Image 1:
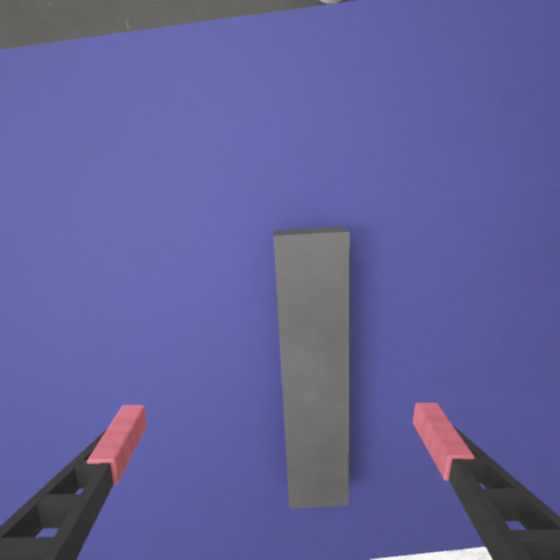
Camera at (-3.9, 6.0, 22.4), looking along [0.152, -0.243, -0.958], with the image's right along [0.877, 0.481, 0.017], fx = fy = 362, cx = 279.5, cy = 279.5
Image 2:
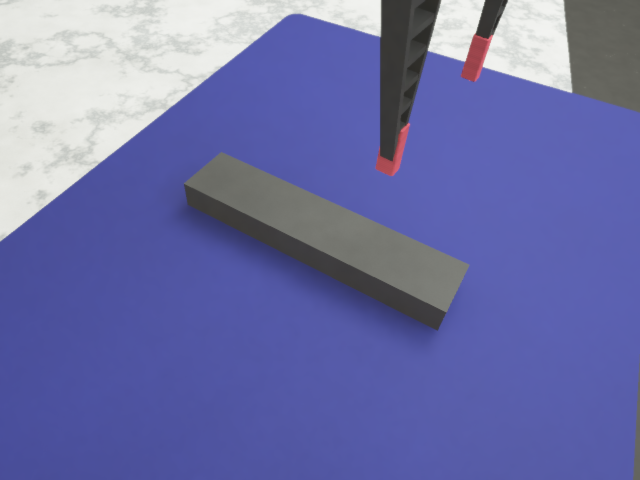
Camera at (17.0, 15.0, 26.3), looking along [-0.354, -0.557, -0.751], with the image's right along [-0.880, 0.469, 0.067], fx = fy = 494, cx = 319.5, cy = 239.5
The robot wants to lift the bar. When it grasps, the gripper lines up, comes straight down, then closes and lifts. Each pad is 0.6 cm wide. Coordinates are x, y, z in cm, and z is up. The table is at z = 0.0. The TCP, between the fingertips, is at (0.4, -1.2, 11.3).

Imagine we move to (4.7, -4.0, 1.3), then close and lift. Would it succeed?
Yes
